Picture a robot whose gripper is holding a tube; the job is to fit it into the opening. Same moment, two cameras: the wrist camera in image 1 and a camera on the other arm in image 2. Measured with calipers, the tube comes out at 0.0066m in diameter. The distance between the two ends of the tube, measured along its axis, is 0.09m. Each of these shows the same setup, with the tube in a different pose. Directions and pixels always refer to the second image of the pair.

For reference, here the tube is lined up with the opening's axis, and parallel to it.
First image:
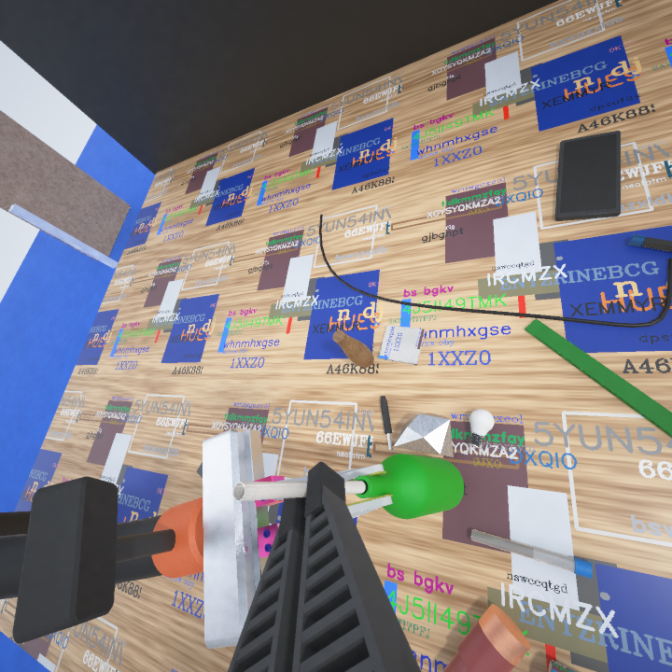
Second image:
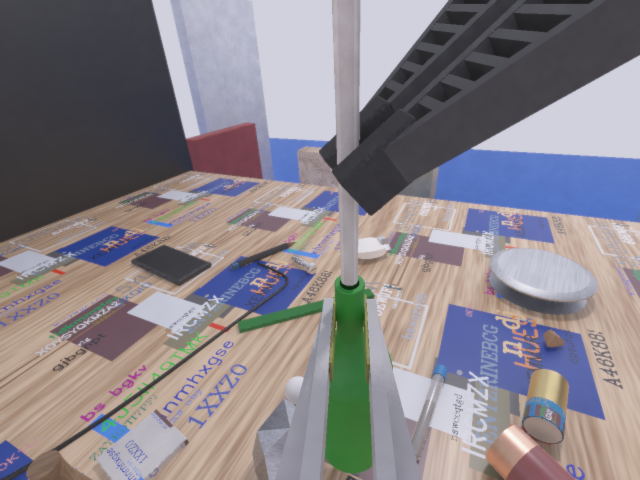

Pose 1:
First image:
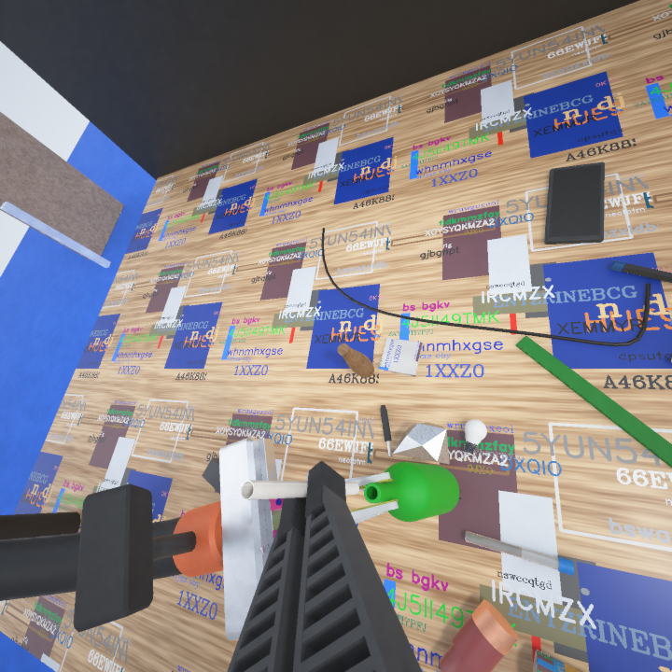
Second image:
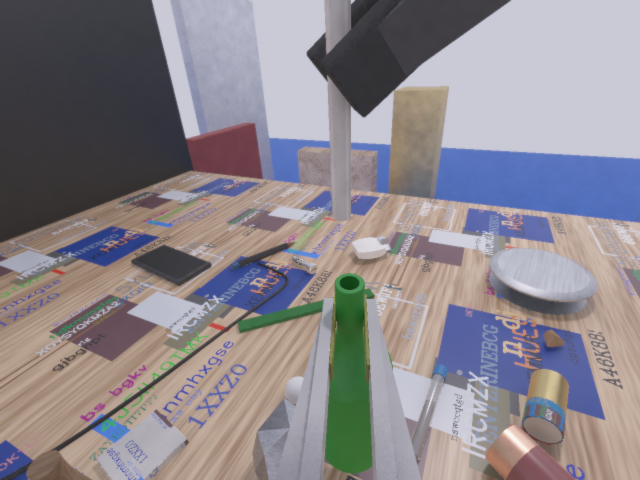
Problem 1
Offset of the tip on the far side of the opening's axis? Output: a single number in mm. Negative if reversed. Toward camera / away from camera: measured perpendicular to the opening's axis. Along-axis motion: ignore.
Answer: 3.8

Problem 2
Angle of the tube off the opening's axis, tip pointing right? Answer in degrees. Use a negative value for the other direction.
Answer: 0
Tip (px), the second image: [341, 216]
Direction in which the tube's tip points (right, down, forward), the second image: [0.04, 0.83, 0.55]
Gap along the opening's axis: 28.7 mm
